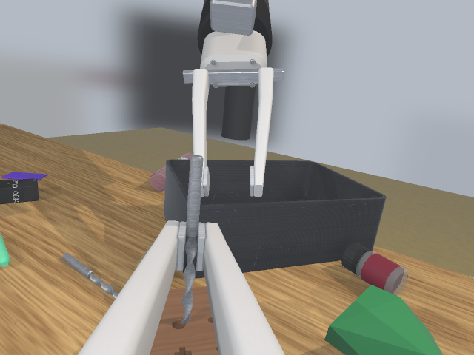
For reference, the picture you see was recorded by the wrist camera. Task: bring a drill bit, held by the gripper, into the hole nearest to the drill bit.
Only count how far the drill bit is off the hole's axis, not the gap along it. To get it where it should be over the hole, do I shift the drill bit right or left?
left
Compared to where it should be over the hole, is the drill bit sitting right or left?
right
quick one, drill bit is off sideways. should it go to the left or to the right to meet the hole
to the left
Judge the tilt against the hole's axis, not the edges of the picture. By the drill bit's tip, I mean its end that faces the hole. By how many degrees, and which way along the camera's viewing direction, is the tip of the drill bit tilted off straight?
4° toward the camera
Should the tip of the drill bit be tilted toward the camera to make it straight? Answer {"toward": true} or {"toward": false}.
{"toward": false}
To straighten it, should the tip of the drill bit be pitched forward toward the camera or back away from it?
The tip should be pitched back away from the camera.
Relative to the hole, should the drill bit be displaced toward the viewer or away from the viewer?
Toward the viewer
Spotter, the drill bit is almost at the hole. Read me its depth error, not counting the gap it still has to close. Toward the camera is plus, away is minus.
-1.3 mm
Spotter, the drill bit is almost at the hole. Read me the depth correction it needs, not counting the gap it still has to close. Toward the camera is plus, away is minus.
+1.3 mm
